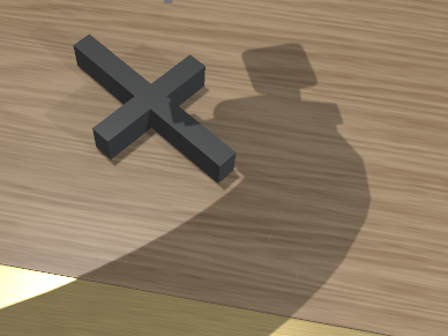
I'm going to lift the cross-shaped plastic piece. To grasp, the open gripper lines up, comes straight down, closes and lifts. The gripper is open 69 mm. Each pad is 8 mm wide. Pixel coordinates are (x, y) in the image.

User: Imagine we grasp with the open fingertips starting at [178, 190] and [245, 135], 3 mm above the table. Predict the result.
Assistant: It's held firmly, and lifts cleanly.
